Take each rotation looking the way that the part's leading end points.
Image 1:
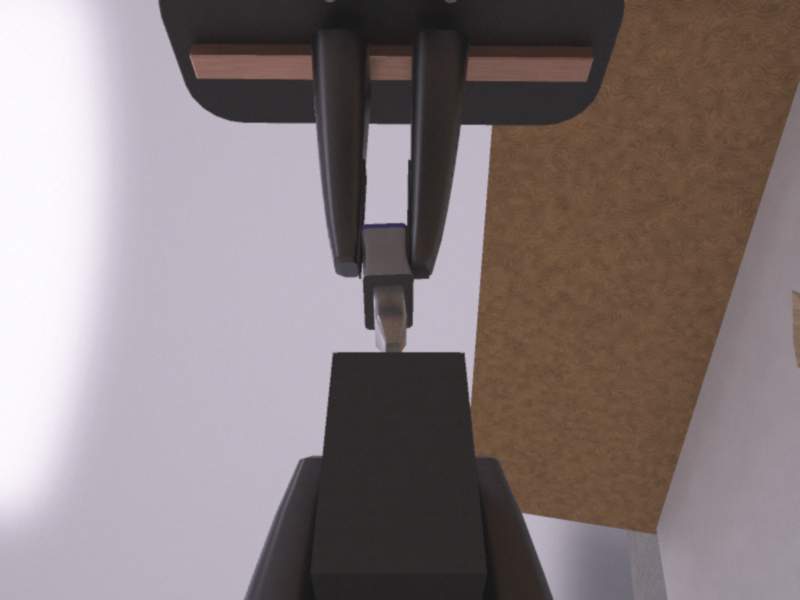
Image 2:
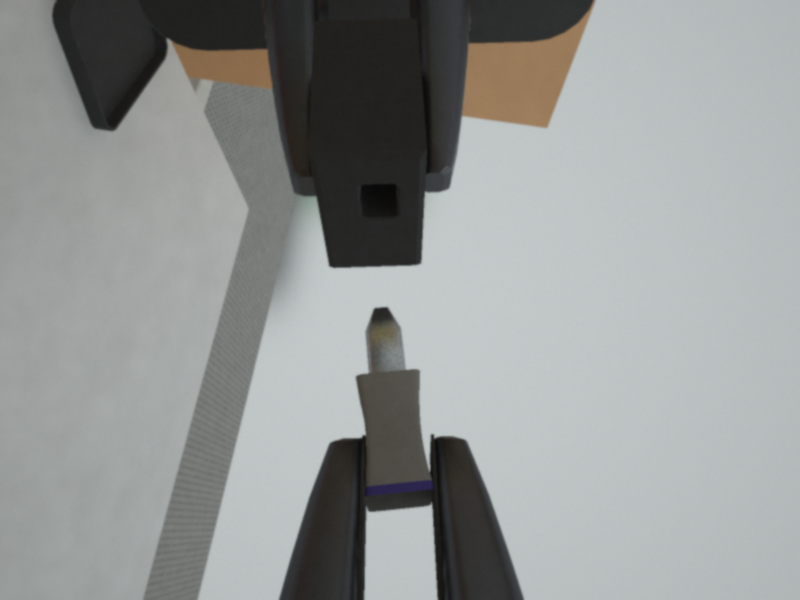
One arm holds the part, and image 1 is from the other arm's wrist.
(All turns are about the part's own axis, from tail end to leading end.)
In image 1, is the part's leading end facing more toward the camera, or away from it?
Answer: toward
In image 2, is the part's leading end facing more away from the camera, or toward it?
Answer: away
